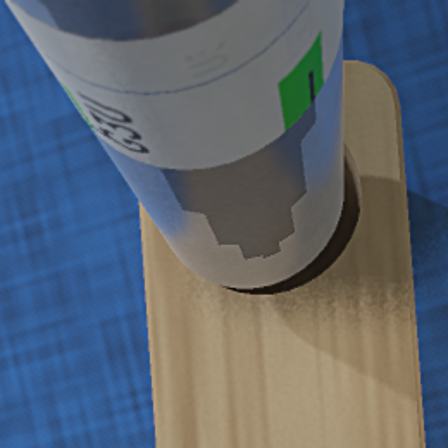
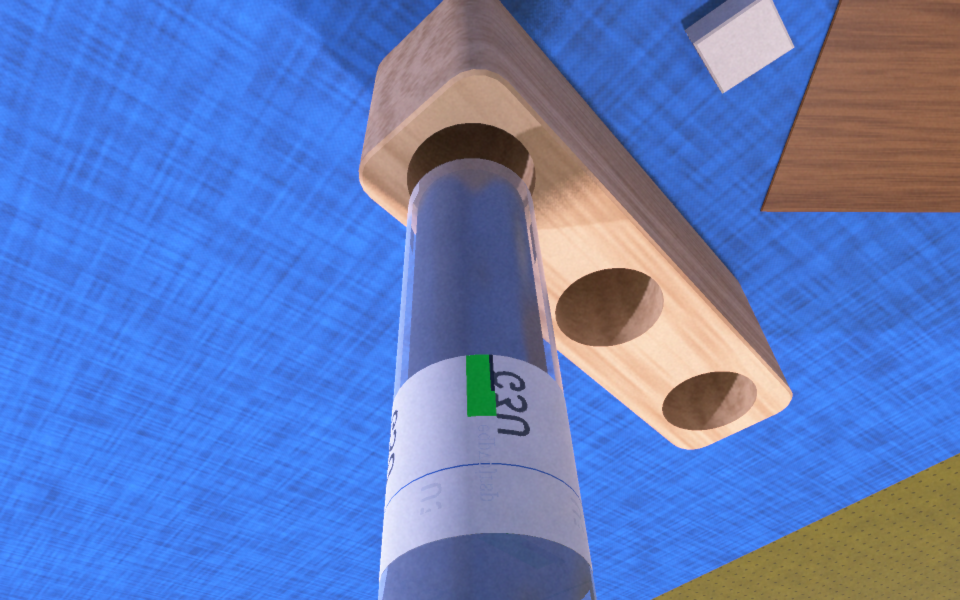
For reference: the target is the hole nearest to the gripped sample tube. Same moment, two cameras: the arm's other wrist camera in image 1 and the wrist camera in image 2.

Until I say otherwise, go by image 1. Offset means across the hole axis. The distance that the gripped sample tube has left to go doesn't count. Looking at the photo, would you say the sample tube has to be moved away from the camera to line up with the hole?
Yes

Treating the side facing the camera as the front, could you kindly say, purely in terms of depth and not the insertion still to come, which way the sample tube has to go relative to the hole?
Toward the back

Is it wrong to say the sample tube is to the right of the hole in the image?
Yes

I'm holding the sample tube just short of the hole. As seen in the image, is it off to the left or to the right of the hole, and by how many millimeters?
To the left, 2.0 mm
